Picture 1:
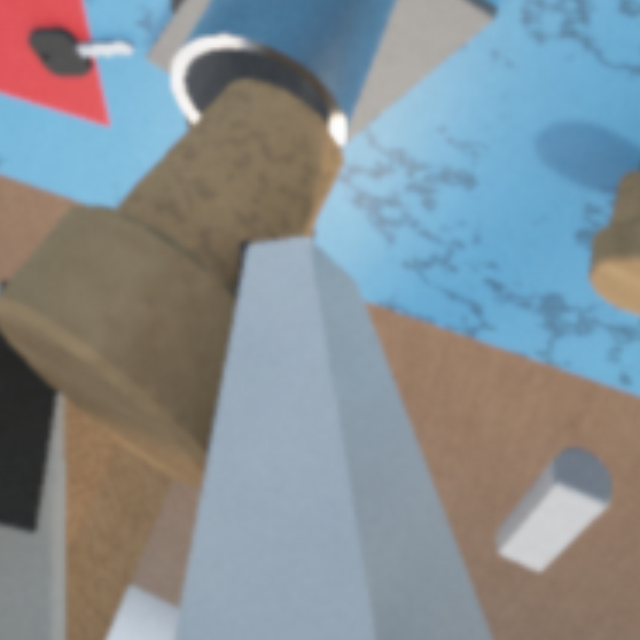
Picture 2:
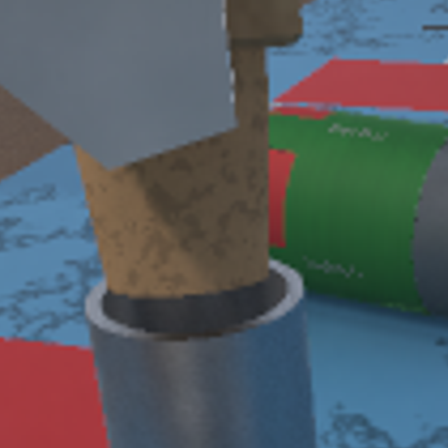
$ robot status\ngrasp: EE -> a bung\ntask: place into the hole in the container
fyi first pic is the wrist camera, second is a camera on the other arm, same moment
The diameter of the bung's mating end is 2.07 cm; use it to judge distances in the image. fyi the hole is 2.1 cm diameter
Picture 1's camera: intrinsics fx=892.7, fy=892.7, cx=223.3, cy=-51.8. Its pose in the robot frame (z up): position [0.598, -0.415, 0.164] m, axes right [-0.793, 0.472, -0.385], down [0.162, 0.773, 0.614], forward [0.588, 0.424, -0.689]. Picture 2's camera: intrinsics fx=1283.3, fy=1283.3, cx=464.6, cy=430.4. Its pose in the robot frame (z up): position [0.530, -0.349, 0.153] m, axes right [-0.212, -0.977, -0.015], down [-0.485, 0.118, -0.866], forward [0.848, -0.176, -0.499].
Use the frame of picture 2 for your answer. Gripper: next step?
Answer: Swing the bung's rear end 12° to the near side, pivoting on its tip. Move the bung 5.9 mm to the far side. Then push it straight in.
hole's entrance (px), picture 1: (255, 105)
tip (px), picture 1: (282, 129)
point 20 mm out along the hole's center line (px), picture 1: (193, 231)
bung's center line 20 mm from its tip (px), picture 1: (191, 260)
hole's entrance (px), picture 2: (195, 293)
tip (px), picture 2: (189, 279)
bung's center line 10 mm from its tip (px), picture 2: (178, 186)
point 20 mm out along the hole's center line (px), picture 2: (172, 119)
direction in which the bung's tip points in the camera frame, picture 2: [0.05, 0.95, 0.31]
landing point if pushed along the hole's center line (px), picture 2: (194, 315)
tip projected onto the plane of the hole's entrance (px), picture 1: (293, 104)

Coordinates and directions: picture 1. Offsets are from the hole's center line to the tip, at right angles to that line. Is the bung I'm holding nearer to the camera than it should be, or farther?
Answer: It's nearer than it should be.

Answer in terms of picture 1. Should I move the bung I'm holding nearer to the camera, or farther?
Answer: I should move it farther.
